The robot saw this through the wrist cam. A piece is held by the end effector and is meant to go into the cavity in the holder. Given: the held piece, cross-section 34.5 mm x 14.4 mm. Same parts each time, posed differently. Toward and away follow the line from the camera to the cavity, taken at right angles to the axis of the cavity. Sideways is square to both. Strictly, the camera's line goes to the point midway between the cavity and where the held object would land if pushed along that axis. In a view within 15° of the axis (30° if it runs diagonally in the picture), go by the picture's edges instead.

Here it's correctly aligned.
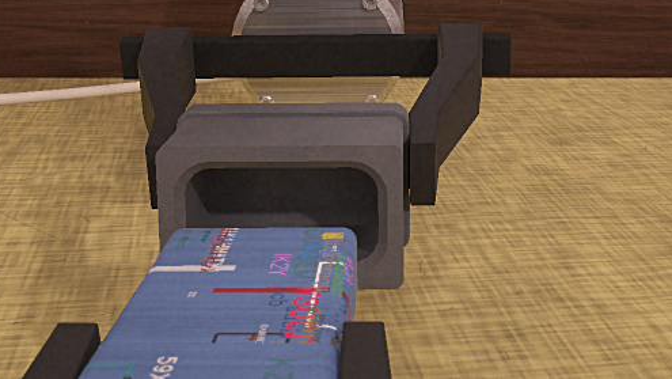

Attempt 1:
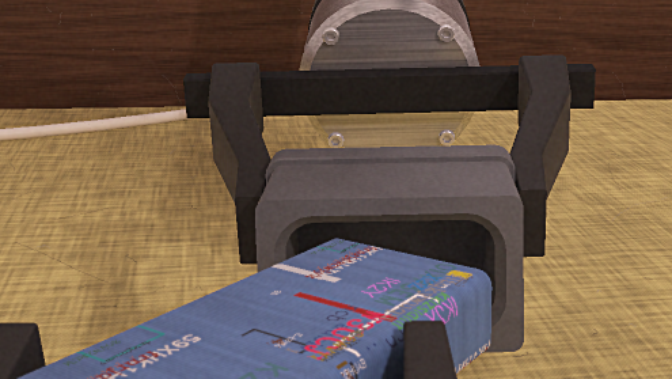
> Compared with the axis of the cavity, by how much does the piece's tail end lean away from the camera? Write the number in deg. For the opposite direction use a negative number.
-3.2
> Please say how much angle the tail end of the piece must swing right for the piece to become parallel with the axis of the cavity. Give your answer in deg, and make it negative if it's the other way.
32.1
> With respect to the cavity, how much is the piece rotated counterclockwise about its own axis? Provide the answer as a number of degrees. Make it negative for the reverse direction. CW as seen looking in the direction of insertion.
-0.8
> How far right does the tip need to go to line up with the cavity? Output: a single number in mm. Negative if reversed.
-3
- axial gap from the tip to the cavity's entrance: 14 mm

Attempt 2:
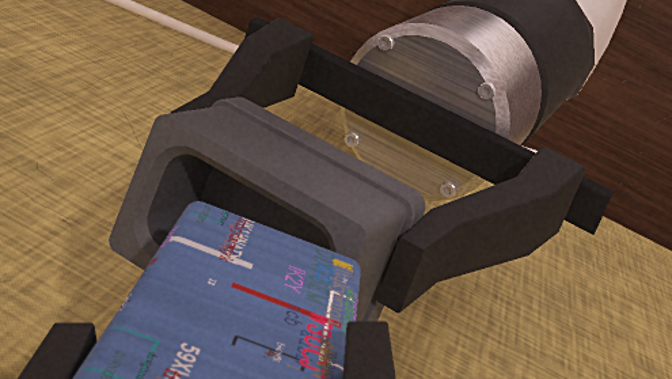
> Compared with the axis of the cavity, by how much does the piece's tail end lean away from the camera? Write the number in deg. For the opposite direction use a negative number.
-14.0
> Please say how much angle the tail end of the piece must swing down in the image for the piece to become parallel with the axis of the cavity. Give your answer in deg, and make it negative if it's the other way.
-16.9
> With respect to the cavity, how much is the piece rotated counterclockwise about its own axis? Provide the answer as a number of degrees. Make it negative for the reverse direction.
0.6
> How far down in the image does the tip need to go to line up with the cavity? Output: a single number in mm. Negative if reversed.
-7
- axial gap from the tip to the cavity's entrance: 9 mm

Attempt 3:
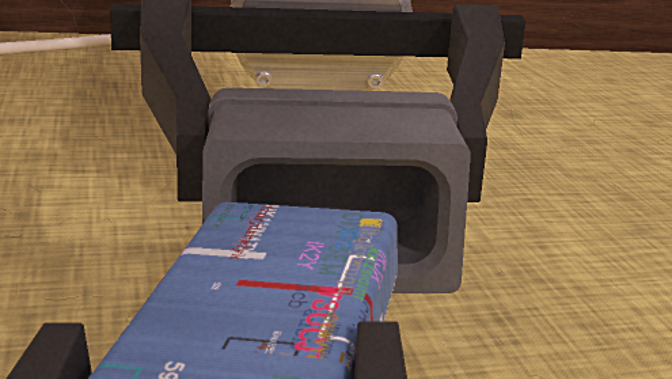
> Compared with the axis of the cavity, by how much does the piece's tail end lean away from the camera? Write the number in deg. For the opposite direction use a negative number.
3.5
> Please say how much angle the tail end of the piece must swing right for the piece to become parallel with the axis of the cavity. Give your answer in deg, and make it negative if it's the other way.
14.8
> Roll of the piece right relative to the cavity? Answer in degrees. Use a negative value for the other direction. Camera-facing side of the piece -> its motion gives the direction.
-3.4
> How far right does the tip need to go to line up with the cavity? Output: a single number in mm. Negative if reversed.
6
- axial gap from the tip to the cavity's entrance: 10 mm

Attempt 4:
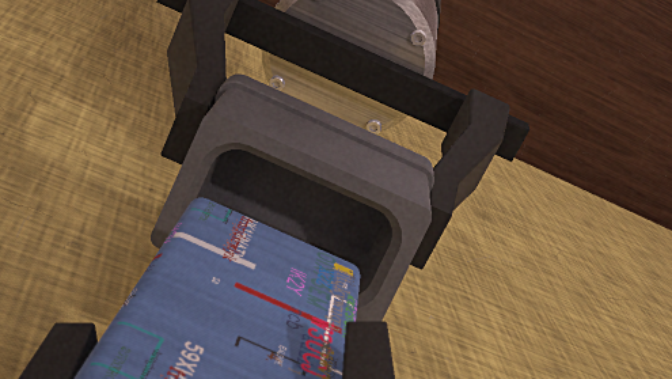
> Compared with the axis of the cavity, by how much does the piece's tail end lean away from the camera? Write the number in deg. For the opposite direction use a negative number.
0.0
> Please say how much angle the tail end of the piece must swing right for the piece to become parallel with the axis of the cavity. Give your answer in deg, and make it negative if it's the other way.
0.3
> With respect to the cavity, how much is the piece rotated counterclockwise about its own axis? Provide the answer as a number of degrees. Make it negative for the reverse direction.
0.0
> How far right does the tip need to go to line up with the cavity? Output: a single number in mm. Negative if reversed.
3
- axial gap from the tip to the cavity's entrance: 21 mm

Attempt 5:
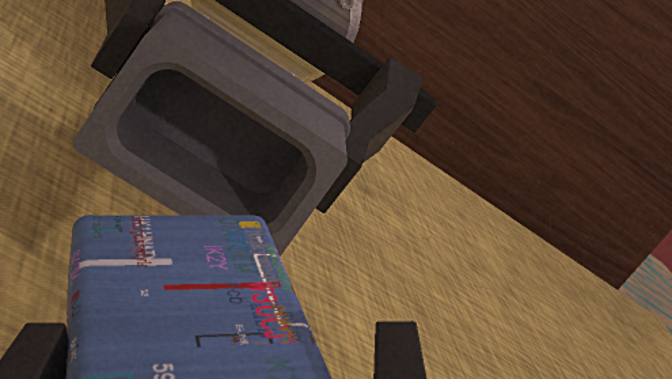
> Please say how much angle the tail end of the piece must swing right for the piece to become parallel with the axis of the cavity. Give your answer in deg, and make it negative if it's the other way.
-14.2
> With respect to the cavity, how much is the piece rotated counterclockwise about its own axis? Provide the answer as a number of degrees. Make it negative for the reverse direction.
27.3
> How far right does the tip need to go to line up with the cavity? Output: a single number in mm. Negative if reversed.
1
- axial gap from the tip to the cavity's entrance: 33 mm

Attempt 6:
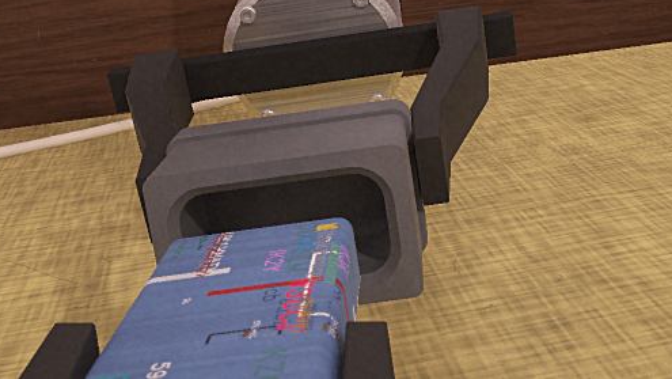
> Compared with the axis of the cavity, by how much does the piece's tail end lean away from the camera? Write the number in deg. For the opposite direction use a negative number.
0.0
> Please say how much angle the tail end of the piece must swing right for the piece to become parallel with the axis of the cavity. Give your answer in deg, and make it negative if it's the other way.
0.0
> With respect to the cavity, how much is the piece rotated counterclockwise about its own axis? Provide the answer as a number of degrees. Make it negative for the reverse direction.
0.0
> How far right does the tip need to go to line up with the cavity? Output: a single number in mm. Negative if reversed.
2
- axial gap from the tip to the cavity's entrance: 10 mm

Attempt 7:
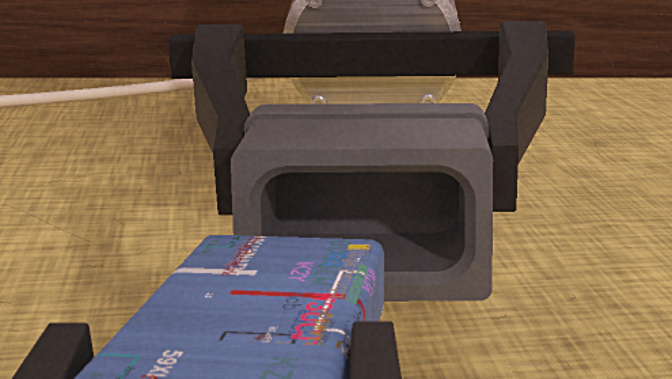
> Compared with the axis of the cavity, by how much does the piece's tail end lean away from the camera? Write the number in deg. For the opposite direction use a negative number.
-1.6
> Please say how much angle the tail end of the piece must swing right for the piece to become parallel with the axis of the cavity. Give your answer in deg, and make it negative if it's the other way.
6.2
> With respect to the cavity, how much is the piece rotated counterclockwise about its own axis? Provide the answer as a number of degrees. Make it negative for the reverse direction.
0.0
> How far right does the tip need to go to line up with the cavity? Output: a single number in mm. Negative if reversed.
11
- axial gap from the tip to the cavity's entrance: 13 mm
